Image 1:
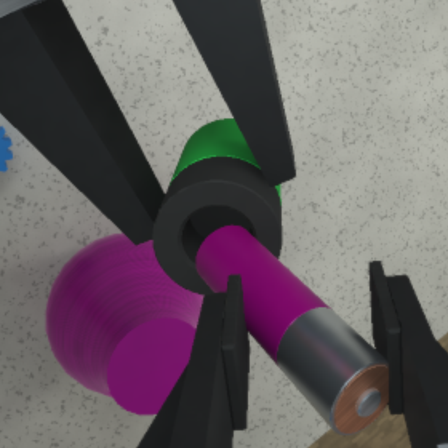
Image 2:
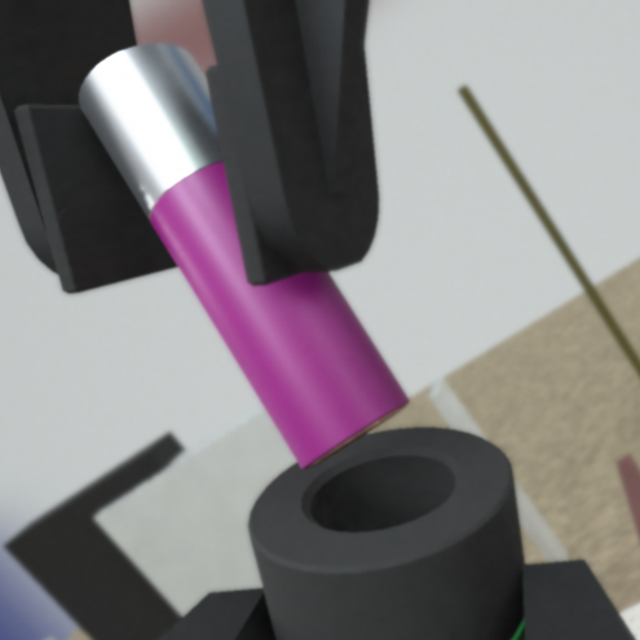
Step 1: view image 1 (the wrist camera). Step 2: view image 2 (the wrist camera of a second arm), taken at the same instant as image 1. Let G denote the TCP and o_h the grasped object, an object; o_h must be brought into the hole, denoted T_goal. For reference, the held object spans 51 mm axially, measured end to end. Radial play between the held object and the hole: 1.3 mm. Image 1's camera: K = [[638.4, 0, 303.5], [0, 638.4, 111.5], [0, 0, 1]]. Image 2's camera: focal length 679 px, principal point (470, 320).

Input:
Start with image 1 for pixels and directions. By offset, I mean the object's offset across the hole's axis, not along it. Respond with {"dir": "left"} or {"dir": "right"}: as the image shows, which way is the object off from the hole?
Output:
{"dir": "right"}
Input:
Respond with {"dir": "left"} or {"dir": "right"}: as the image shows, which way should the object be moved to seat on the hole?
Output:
{"dir": "left"}
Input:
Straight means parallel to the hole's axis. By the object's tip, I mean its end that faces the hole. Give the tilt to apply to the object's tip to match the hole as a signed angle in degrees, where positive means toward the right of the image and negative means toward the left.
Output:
+32°
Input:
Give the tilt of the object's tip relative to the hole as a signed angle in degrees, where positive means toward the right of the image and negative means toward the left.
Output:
-32°
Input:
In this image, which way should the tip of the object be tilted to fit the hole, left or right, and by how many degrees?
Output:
Right, 32 degrees
